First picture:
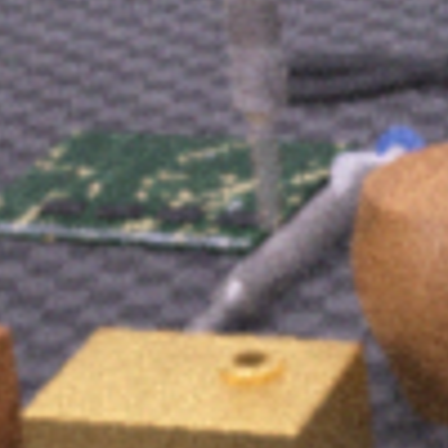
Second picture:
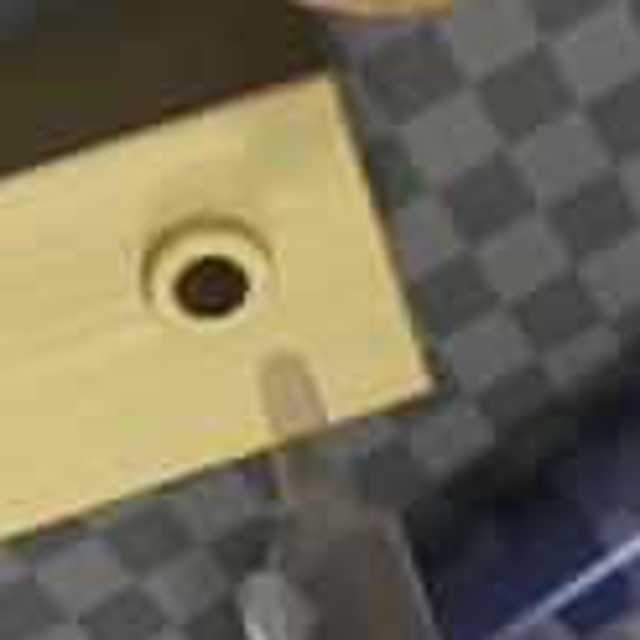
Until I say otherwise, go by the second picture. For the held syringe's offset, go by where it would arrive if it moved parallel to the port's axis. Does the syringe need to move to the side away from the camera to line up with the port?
Yes
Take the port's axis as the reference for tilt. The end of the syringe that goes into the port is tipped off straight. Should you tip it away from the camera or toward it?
toward
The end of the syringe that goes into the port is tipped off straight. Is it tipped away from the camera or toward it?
away
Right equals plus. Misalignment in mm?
3.5 mm
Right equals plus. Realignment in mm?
-3.5 mm
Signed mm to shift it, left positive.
3.5 mm
